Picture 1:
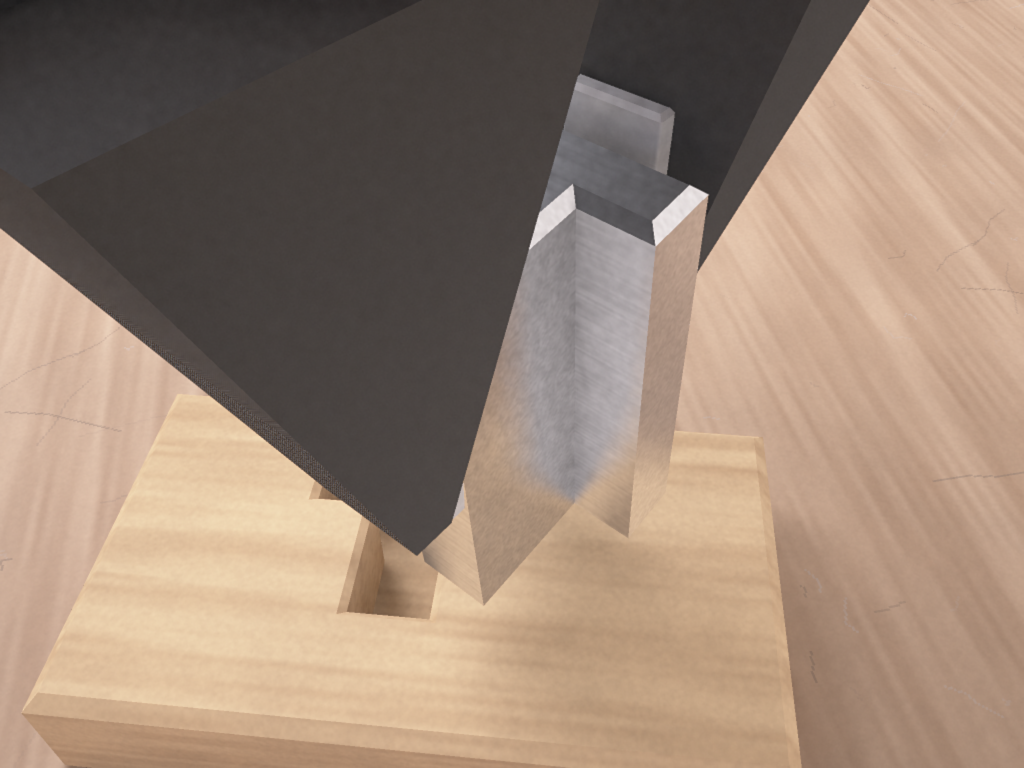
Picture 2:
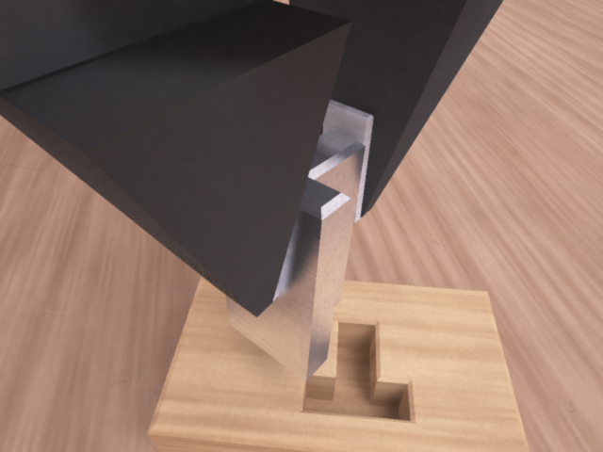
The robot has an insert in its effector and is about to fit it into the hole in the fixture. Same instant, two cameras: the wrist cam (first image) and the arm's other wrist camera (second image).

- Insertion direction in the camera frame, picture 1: [0.00, 0.71, 0.71]
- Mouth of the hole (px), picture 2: [356, 363]
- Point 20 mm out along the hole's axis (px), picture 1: [392, 425]
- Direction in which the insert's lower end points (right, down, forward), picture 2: [-0.05, 0.76, 0.64]
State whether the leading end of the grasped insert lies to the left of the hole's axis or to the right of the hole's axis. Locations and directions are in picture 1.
Right
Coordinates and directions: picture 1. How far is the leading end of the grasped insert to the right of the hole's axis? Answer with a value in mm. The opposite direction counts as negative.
14.7
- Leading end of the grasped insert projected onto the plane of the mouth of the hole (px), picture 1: [521, 562]
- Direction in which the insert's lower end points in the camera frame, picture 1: [0.05, 0.64, 0.77]
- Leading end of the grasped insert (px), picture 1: [522, 514]
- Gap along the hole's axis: 10.4 mm
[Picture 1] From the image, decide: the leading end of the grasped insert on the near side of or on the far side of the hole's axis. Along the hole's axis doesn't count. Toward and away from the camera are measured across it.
Near side
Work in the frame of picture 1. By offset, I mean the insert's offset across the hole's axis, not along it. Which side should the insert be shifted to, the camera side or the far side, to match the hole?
The far side, 7.4 mm.
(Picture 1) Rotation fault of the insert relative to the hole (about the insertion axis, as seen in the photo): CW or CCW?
CW
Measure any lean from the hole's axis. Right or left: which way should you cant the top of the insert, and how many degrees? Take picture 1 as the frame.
Right, 3 degrees
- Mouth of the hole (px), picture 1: [406, 524]
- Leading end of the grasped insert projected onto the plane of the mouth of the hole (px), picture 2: [298, 343]
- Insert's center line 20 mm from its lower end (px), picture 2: [301, 266]
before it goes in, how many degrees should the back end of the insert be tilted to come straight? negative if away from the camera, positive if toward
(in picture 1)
-5°
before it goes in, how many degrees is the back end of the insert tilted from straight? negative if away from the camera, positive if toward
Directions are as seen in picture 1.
+5°
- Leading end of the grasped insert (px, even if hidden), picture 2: [298, 322]
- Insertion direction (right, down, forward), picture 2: [0.00, 0.71, 0.71]
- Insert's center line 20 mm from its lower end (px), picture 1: [514, 414]
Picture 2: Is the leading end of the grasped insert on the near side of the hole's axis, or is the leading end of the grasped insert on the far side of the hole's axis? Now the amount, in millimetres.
4.0 mm to the far side
